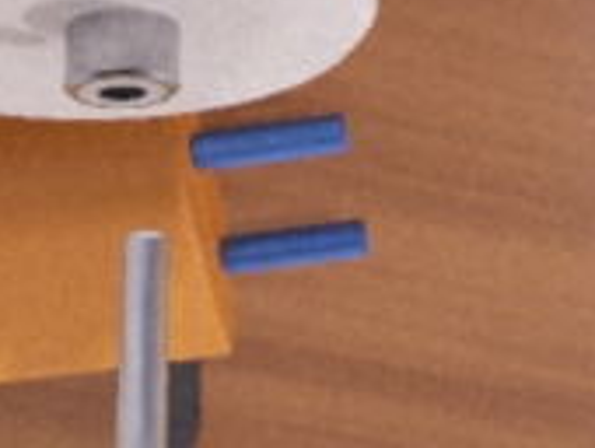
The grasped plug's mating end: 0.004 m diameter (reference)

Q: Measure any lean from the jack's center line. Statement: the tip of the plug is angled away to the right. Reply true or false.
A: true
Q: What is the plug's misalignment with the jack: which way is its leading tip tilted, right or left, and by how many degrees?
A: Right, 3 degrees
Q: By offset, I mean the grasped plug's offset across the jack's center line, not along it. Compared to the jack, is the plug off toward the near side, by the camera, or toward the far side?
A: Toward the far side, 11 mm.
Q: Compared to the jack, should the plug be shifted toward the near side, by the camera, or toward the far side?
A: Toward the near side, 11 mm.
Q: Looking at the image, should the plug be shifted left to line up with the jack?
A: Yes
